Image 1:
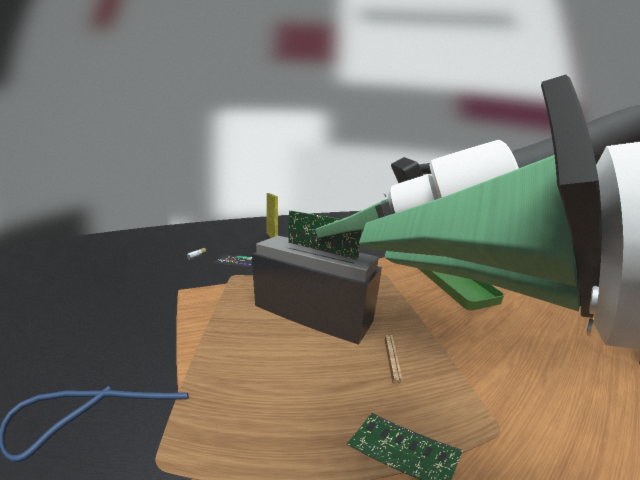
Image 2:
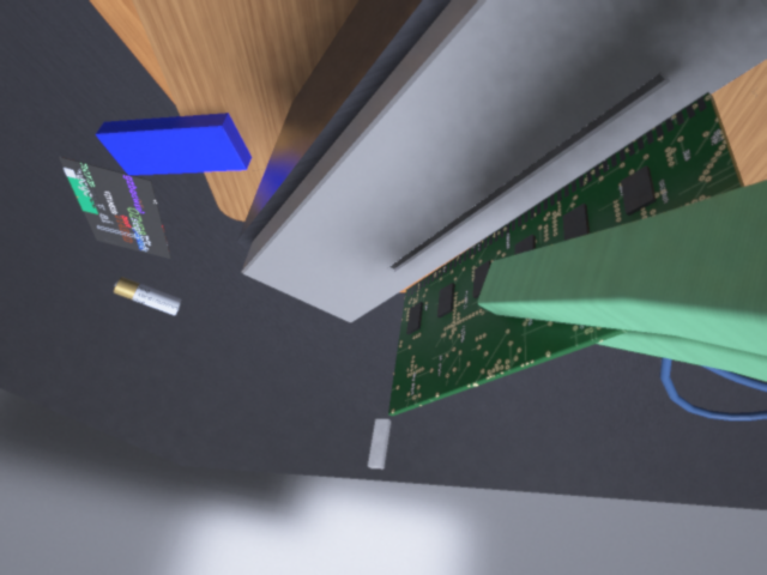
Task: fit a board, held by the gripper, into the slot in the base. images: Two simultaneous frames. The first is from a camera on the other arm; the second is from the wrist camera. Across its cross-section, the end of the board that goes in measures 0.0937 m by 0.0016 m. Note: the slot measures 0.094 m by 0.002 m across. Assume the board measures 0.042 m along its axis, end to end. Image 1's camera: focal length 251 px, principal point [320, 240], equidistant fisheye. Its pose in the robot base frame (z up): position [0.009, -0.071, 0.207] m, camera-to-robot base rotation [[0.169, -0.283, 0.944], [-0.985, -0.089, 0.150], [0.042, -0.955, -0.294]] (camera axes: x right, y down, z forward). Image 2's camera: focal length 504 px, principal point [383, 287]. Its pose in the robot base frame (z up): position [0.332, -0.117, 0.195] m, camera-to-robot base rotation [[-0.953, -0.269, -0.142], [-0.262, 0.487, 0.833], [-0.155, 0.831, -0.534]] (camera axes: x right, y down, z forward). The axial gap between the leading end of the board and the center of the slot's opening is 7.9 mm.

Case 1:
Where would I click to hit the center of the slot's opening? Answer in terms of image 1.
[317, 254]
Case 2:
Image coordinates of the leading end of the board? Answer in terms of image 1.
[320, 250]
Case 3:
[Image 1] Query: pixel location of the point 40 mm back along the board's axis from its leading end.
[323, 217]
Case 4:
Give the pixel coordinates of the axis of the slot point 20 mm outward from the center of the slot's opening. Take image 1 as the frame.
[318, 239]
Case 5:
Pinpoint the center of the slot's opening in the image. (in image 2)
[491, 199]
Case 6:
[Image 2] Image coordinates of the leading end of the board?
[518, 218]
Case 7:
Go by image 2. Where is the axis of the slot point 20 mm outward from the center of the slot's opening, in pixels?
[488, 259]
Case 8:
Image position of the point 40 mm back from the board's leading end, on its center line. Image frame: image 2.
[519, 361]
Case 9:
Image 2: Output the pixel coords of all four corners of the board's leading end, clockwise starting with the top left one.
[410, 285], [695, 99], [700, 103], [414, 288]
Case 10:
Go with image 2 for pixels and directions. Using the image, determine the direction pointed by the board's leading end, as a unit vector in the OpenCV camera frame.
[0.14, -0.82, 0.55]
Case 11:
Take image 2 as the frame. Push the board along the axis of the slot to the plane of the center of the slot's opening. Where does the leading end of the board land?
[518, 194]
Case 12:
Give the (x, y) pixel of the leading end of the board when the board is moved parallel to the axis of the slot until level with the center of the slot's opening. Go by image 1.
[320, 256]
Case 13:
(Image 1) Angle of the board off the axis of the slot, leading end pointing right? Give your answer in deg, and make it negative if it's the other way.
-1
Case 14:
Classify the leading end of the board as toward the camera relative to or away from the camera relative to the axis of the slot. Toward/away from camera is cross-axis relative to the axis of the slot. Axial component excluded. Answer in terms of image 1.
toward
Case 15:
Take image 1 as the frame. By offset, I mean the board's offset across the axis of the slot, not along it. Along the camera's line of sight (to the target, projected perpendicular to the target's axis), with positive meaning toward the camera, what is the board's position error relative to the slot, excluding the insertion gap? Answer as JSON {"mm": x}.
{"mm": 6.2}
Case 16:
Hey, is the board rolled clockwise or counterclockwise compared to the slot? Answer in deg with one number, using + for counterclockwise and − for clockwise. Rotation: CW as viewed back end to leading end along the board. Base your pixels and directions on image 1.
0
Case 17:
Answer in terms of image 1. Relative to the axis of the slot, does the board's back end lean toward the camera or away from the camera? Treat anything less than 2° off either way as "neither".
neither
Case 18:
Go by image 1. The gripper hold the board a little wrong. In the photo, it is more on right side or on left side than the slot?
Right side
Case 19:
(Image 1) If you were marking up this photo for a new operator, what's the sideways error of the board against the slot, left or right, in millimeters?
Right, 3.4 mm
